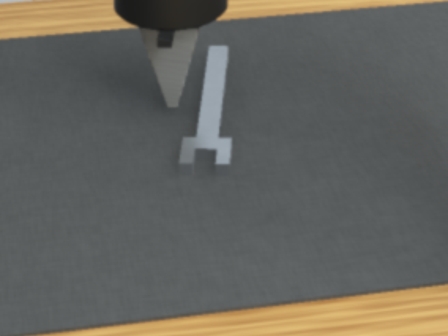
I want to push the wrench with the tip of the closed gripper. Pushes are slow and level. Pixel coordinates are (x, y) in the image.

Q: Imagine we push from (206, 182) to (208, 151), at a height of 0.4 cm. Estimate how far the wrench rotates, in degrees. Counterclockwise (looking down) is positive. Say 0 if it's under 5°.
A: 0
